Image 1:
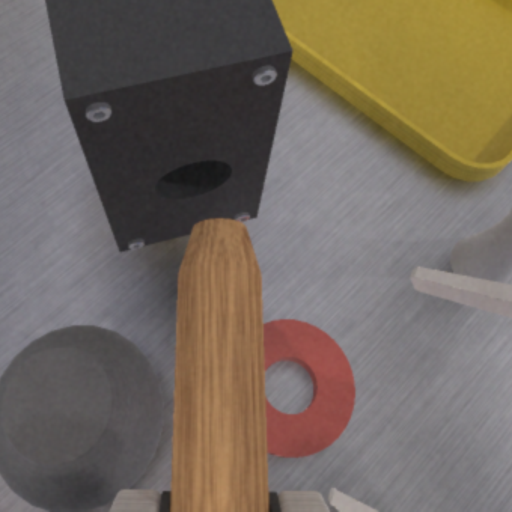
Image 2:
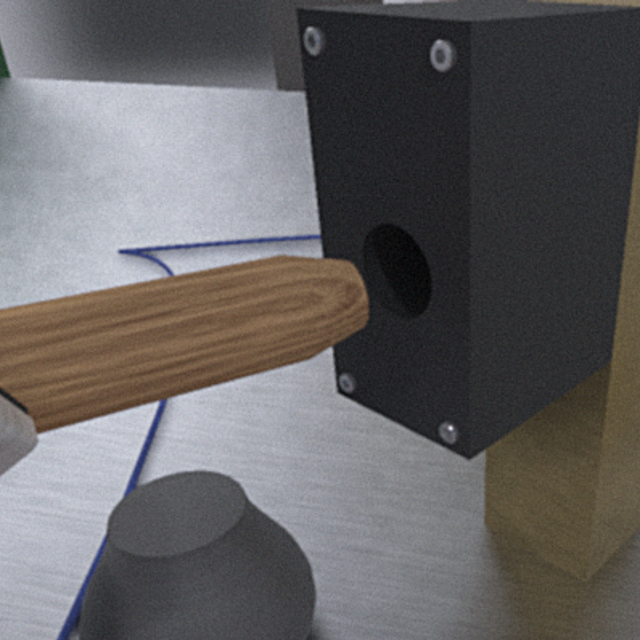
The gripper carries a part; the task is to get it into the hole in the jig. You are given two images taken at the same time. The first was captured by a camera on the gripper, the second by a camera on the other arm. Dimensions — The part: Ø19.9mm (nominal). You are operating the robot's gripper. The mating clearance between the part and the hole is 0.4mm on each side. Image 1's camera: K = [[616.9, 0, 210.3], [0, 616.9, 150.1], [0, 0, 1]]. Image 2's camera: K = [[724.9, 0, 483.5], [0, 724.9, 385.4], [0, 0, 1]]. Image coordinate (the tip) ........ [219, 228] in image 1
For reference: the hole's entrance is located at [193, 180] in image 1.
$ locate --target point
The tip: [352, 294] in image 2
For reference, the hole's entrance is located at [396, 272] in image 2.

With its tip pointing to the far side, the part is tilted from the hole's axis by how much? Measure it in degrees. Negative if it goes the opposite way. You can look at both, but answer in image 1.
2
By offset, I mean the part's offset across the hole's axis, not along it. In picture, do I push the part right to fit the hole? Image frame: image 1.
No
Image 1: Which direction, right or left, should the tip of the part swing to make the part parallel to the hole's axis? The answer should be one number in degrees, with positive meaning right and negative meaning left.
-15
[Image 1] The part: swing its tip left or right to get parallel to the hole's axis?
left
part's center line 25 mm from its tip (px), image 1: [219, 331]
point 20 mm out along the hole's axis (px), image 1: [214, 252]
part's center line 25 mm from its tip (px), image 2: [223, 324]
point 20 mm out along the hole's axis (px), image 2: [321, 301]
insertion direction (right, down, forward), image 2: [0.64, -0.39, 0.67]
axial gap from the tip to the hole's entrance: 14.6 mm
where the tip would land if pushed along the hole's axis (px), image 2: [405, 273]
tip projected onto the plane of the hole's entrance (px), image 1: [204, 177]
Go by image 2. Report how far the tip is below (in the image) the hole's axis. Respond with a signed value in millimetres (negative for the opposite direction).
0.9
